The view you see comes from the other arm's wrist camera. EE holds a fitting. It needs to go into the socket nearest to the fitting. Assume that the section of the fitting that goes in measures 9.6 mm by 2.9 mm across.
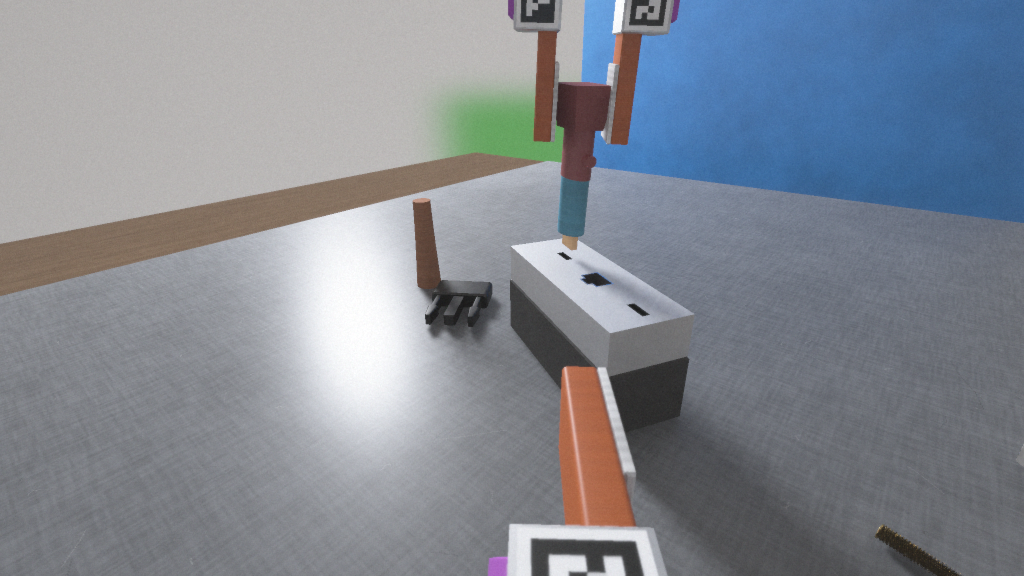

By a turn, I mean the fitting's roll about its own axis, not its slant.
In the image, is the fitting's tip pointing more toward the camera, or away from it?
away
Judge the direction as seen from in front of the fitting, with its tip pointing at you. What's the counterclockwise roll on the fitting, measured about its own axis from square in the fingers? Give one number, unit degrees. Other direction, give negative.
-24.6
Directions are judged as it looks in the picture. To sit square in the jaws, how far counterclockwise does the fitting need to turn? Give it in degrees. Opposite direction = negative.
-24.6
